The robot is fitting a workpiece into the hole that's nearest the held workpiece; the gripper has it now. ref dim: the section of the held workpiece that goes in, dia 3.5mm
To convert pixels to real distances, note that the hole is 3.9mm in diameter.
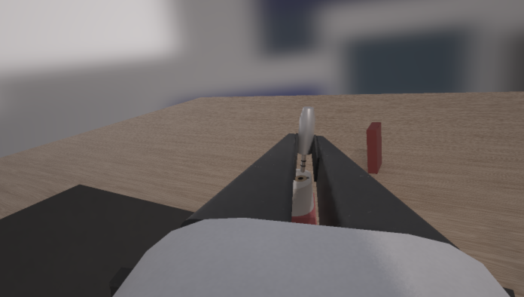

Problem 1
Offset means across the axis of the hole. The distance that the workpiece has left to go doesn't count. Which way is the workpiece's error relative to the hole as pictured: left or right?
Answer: Right

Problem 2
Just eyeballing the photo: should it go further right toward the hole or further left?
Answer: It should go further left.

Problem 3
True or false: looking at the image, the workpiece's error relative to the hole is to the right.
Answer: True

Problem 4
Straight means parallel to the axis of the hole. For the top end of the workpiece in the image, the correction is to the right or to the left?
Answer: left

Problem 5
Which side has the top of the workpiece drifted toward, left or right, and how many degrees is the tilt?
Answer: Right, 10°

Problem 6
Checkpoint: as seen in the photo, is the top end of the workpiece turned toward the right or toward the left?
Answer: right
